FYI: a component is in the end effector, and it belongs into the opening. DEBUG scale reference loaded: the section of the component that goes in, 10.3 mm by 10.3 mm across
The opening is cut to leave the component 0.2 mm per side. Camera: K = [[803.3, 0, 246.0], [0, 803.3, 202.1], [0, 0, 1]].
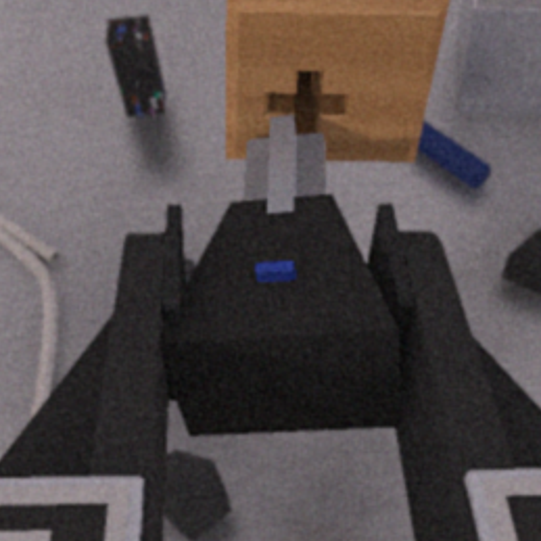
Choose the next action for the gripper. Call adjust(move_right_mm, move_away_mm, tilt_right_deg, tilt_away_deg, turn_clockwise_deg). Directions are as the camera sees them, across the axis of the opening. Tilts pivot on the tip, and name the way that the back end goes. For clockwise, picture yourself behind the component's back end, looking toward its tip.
adjust(3.2, -4.7, 2, 0, 10)
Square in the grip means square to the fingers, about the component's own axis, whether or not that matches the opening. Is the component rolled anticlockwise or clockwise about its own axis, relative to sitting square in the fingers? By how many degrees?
anticlockwise, 10°
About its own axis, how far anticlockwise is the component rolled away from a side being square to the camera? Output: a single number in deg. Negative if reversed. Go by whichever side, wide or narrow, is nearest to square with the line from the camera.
7
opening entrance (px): [307, 106]
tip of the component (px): [286, 144]
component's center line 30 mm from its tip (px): [284, 322]
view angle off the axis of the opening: 38°
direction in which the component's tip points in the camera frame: [0.04, -0.69, 0.72]
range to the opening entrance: 10.7 cm
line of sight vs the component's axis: 40°
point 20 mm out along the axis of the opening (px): [317, 213]
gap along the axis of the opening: 1.7 mm
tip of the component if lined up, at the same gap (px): [308, 114]
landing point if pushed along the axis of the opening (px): [285, 136]
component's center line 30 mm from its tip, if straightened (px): [296, 323]
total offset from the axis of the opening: 5.7 mm
